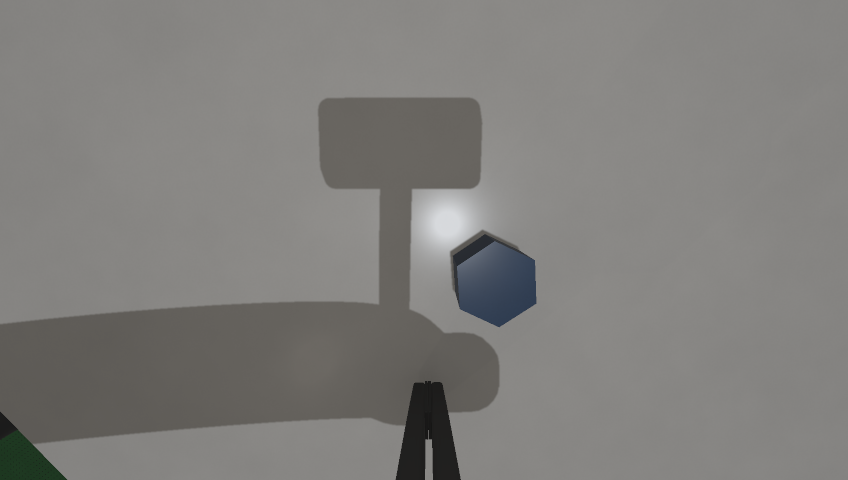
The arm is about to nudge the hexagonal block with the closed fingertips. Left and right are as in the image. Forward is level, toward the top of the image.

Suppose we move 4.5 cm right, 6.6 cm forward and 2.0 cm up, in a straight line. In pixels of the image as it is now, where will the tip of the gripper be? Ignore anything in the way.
(536, 277)

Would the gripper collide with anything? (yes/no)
yes

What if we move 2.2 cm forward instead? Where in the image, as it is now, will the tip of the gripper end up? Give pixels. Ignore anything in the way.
(428, 352)

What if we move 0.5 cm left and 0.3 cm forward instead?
(418, 387)
